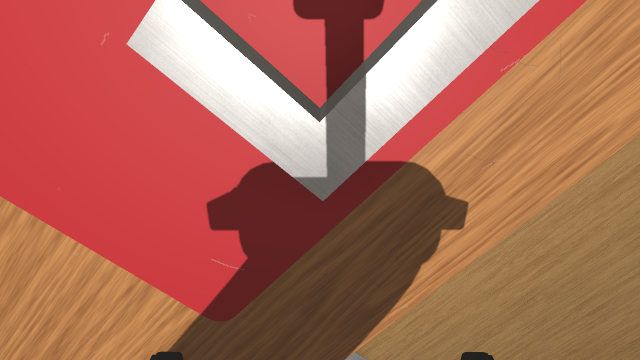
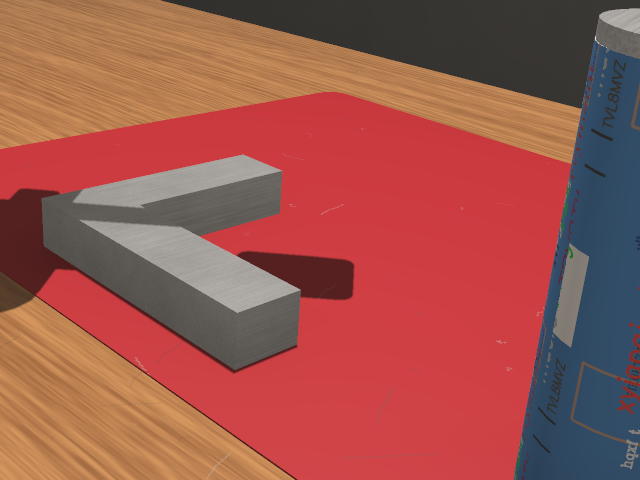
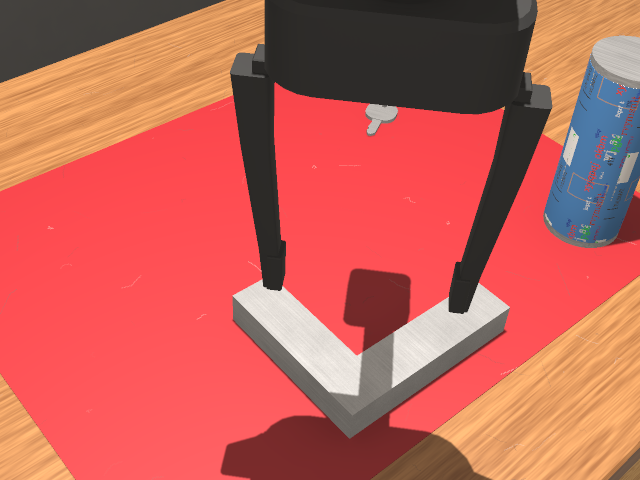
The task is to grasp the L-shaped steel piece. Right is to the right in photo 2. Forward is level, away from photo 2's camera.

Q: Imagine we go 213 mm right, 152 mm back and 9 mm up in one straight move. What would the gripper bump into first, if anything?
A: The can
